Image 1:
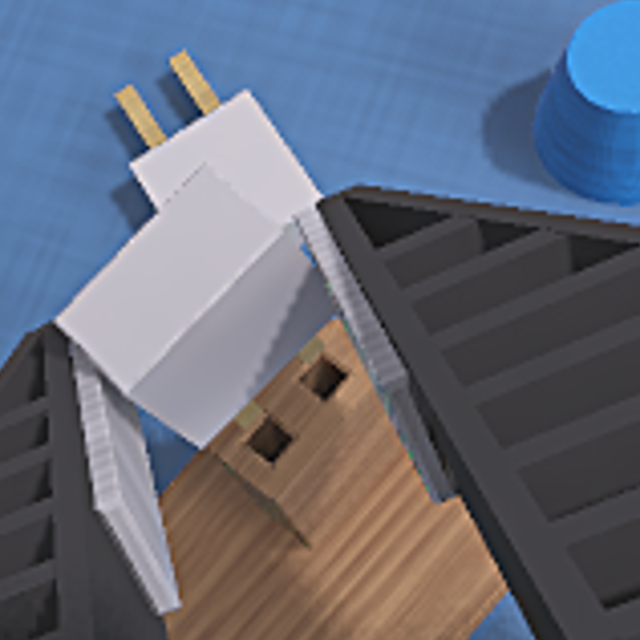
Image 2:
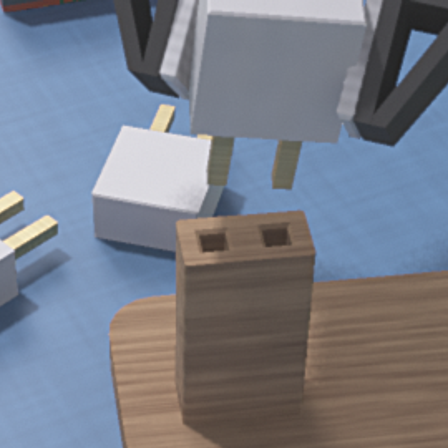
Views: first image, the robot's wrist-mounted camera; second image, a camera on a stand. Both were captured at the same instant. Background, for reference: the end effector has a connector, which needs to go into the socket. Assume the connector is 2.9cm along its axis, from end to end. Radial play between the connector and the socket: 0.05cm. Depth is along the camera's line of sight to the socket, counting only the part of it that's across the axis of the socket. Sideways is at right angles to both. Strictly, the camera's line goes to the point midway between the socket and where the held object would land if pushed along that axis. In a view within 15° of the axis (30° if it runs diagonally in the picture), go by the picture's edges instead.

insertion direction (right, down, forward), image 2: [-0.03, 0.68, 0.74]
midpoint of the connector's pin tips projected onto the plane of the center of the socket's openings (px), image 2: (246, 239)
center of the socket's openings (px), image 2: (245, 237)
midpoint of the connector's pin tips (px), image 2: (248, 180)
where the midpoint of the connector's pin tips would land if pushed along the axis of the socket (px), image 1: (291, 405)

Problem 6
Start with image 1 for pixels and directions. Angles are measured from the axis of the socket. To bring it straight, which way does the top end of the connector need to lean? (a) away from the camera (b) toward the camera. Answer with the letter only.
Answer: b

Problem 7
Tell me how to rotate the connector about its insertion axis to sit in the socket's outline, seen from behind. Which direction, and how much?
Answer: Counterclockwise, 6 degrees
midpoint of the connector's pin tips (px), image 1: (277, 379)
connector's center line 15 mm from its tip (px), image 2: (266, 88)
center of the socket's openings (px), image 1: (295, 408)

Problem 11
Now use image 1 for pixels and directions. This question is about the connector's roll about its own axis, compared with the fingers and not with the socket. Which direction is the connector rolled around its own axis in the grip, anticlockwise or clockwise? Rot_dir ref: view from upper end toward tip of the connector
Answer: anticlockwise
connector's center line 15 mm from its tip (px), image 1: (223, 331)

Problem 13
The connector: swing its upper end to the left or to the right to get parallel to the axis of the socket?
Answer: right

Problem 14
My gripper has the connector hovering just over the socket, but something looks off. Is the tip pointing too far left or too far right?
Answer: Too far right.
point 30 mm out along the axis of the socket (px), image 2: (255, 35)
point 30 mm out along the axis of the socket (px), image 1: (242, 315)
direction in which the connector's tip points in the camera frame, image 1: [0.48, 0.29, 0.83]

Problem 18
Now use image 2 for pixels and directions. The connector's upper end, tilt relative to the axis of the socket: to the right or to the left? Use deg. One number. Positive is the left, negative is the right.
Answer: -6

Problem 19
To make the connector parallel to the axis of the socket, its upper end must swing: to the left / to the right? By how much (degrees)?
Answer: 6° left
